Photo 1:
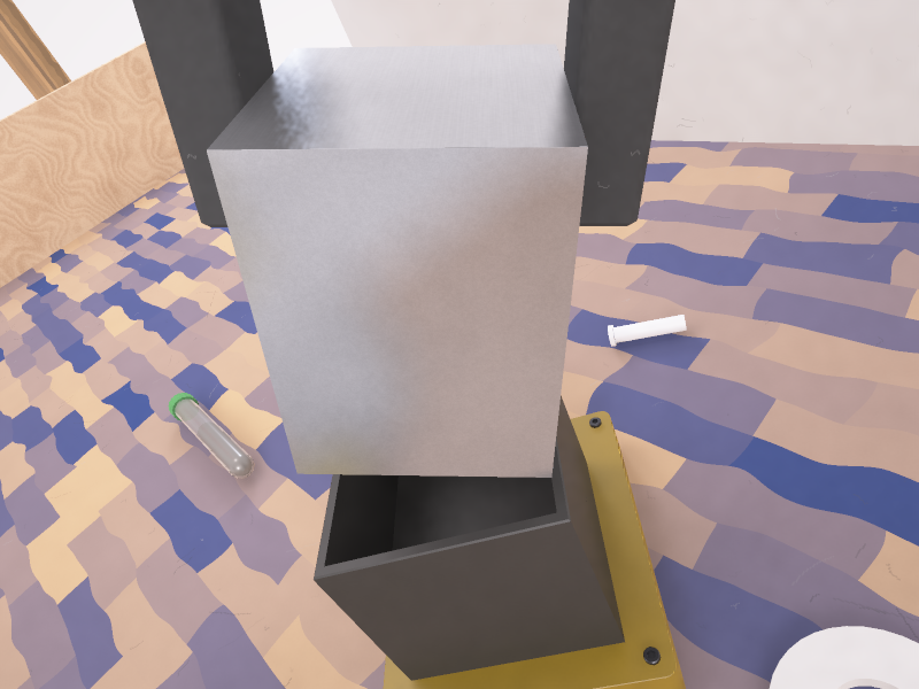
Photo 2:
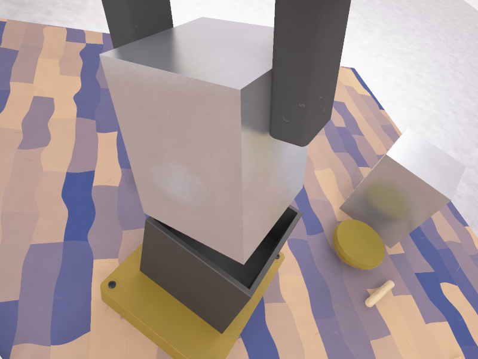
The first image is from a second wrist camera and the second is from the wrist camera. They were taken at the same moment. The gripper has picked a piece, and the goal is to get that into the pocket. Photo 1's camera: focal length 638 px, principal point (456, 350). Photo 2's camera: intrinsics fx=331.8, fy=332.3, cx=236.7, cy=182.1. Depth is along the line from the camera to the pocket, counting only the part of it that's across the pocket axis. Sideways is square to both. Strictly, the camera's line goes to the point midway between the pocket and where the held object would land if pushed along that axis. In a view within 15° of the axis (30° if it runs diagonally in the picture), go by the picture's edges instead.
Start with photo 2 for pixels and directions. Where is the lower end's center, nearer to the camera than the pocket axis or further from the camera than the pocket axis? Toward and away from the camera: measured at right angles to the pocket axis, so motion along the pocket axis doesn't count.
Nearer
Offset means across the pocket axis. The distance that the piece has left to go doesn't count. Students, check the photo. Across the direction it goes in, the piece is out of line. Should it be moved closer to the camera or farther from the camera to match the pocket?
Farther
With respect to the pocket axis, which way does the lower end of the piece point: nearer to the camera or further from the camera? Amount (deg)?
5° nearer
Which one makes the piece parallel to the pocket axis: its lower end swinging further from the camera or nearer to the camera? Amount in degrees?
5° further
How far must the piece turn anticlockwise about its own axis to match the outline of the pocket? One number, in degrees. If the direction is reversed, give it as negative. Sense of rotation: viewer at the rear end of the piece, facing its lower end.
+3
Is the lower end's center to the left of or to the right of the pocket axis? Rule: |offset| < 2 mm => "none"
Left
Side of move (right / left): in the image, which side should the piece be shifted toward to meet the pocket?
Right
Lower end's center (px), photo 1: (432, 388)
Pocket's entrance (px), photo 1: (437, 446)
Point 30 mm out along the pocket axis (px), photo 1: (388, 365)
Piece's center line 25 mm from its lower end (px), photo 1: (426, 307)
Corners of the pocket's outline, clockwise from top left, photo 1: (352, 399), (531, 347), (556, 512), (324, 566)
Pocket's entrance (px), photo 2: (231, 215)
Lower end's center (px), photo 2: (226, 199)
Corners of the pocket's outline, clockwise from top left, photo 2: (153, 219), (217, 159), (297, 213), (249, 289)
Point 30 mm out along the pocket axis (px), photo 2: (247, 180)
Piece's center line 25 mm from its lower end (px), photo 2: (223, 157)
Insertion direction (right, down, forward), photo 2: [-0.27, 0.62, 0.74]
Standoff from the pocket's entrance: 15.1 mm
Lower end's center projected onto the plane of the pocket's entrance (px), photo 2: (219, 216)
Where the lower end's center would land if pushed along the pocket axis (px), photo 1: (453, 428)
